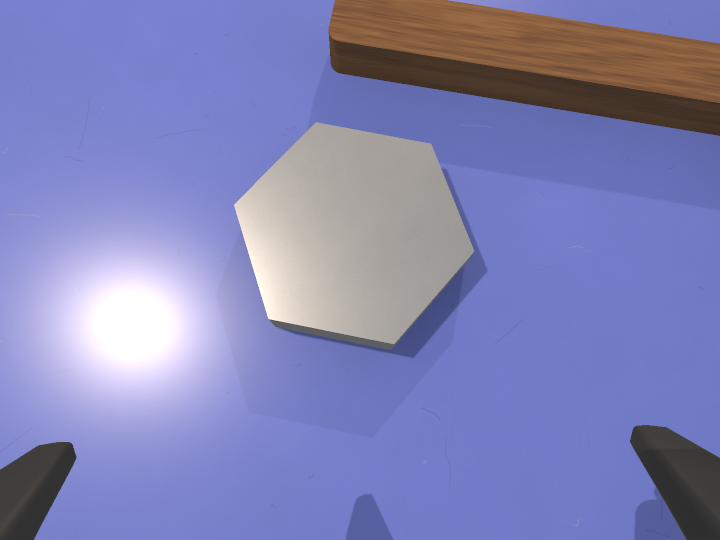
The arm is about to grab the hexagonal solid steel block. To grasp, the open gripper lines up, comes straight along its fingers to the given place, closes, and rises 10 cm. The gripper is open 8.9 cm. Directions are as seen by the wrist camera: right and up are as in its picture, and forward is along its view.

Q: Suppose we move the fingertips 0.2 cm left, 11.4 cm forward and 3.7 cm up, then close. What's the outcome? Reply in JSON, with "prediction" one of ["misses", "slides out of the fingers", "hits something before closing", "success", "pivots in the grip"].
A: {"prediction": "success"}

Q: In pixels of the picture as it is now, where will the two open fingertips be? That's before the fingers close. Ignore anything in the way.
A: (226, 247) and (475, 241)

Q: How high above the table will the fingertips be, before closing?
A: 1.1 cm

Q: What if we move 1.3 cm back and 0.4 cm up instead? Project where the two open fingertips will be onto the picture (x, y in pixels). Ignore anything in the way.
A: (27, 451) and (675, 432)

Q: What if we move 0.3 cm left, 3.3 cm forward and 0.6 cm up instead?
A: (139, 375) and (547, 364)
